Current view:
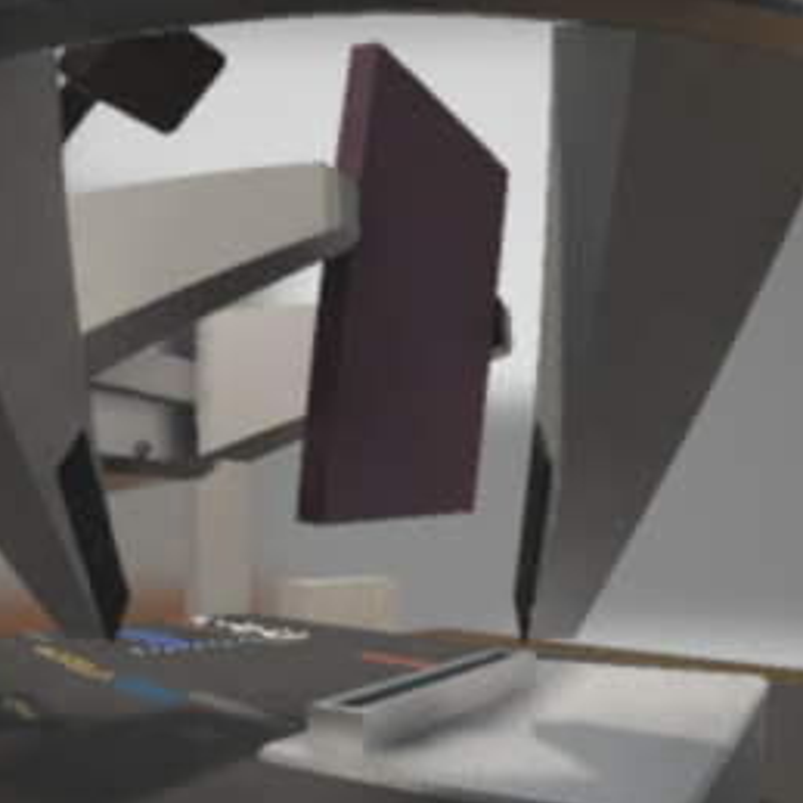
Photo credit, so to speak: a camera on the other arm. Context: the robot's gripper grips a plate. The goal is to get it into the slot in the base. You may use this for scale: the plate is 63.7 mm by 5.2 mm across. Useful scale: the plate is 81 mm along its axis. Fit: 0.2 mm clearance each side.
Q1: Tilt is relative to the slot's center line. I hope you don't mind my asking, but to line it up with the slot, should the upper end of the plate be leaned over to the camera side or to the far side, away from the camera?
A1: Far side
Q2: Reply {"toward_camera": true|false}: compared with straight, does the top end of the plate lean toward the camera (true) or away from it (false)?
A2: {"toward_camera": true}
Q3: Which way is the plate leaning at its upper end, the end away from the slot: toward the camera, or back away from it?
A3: Toward the camera
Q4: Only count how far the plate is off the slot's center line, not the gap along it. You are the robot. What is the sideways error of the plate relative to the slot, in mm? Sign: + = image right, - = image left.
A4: -8 mm
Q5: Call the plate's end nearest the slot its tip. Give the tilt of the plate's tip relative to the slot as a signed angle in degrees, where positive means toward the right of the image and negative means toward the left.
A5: -7°
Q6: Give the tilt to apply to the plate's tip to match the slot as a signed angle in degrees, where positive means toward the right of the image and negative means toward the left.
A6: +7°
